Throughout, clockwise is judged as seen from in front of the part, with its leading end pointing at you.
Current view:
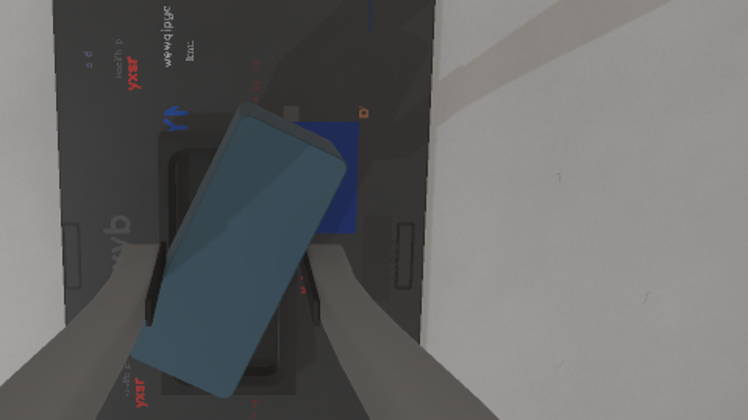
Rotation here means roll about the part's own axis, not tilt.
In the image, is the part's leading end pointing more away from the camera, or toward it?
away
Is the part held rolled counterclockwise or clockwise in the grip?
counterclockwise
